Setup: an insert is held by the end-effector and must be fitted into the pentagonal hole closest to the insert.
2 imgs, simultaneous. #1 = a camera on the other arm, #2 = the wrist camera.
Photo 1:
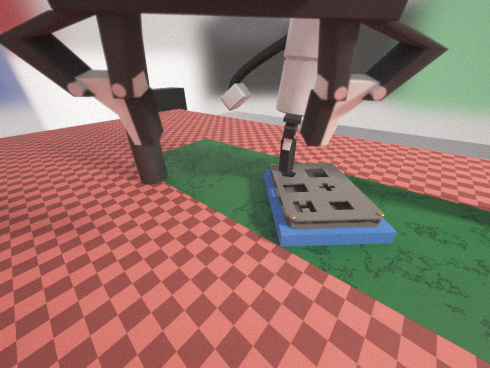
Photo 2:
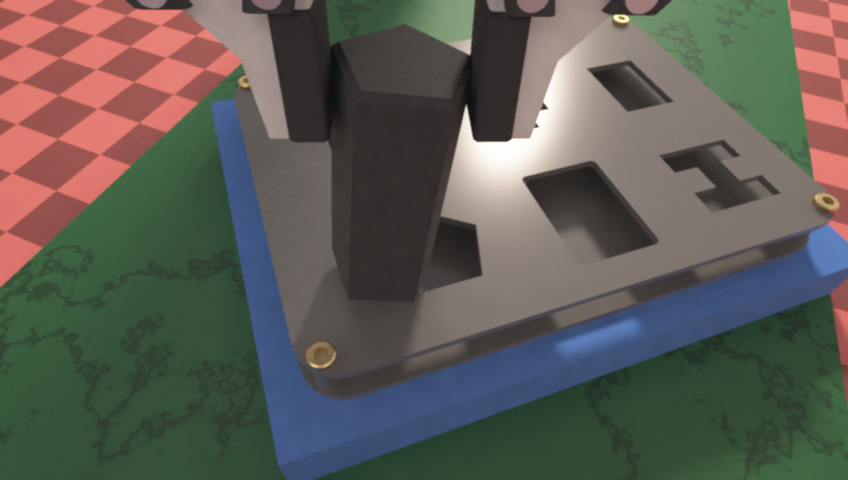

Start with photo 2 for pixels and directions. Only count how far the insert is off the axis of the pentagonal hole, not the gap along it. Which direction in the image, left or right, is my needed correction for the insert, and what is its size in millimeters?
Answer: Right, 13.2 mm

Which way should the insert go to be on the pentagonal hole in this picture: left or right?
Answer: right

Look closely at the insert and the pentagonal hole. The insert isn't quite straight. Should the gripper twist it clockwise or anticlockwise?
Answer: anticlockwise

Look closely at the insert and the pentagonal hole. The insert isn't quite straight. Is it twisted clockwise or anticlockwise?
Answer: clockwise

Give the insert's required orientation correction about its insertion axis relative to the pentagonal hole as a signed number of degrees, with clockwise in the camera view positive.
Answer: -18°

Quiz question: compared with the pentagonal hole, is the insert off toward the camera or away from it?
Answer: Toward it

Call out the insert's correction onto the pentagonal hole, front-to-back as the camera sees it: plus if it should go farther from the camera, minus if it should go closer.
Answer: +7.0 mm

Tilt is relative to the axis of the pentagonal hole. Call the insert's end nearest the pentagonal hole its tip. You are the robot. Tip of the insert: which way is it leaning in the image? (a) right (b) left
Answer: b
